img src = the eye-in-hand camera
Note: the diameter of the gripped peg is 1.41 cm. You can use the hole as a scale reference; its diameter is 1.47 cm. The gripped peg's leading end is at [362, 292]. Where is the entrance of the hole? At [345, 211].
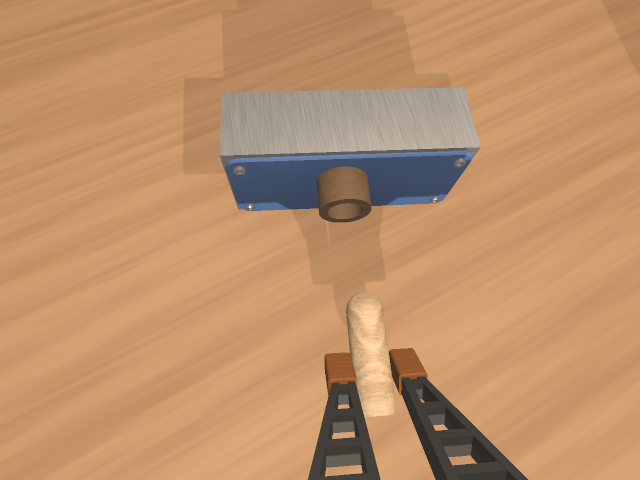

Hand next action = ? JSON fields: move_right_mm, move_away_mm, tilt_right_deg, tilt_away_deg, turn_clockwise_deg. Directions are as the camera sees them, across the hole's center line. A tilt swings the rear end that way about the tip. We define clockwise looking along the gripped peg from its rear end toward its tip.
{"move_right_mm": -3.4, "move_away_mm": -3.9, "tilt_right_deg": 0, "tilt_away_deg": 0, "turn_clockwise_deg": 0}
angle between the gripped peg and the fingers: 50.7°
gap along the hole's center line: 34 mm
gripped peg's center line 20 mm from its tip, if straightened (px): [368, 345]
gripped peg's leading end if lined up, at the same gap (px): [353, 291]
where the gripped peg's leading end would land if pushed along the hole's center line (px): [353, 214]
